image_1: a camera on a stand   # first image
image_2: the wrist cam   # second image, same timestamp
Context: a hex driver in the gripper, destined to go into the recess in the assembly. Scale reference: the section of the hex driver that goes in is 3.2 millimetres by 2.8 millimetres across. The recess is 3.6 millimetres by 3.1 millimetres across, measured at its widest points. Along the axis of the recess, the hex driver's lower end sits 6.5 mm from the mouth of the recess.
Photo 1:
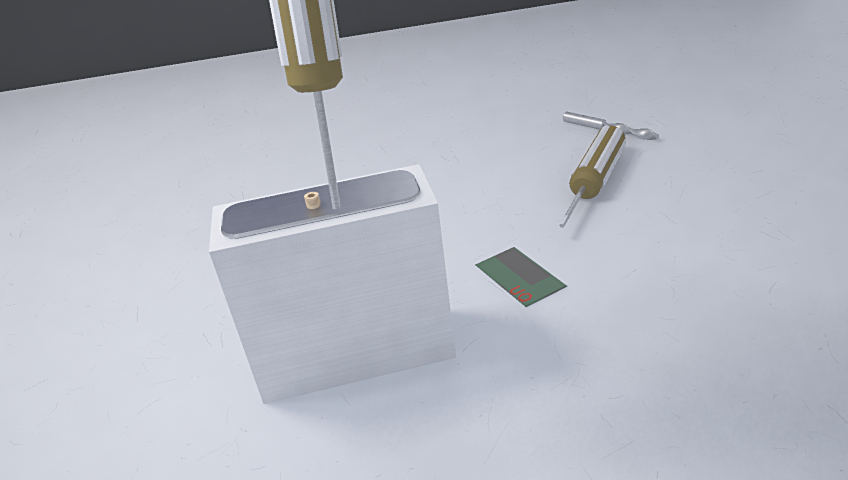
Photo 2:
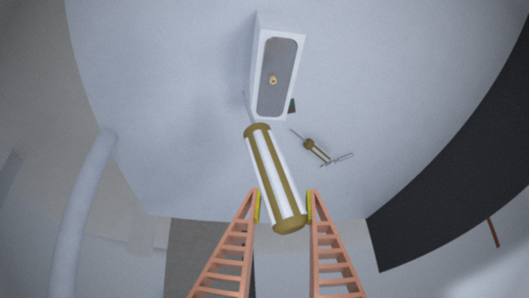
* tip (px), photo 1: (336, 208)
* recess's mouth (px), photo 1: (311, 195)
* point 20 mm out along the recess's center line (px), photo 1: (301, 152)
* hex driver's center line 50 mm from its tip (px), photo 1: (314, 76)
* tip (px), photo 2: (242, 92)
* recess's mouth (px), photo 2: (273, 81)
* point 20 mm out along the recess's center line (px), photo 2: (275, 93)
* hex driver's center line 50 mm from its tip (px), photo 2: (257, 134)
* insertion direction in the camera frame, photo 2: [-0.06, -0.75, 0.66]
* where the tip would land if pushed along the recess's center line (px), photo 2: (242, 88)
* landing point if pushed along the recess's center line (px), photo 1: (339, 222)
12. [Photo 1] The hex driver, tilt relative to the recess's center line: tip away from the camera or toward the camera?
toward
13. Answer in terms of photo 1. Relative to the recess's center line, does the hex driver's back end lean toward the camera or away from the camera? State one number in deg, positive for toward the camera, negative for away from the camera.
-13.3
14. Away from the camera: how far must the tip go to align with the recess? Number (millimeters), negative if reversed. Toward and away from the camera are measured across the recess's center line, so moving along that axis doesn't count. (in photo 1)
26
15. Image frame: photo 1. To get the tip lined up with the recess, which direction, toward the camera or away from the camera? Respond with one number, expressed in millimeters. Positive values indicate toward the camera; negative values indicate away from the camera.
-26
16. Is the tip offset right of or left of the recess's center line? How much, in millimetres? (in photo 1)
right, 9 mm
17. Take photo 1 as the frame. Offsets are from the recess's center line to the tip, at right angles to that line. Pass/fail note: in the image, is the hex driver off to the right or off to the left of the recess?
Off to the right
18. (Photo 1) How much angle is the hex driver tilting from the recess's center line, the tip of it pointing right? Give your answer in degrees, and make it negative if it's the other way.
-2.9
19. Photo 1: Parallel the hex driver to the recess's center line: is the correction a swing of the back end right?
no
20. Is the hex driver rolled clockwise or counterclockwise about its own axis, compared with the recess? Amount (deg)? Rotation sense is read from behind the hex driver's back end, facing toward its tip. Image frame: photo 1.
Unclear from this view: probably between 14.0° clockwise and 41.0° counterclockwise. I'd look again from closer, or from another side.
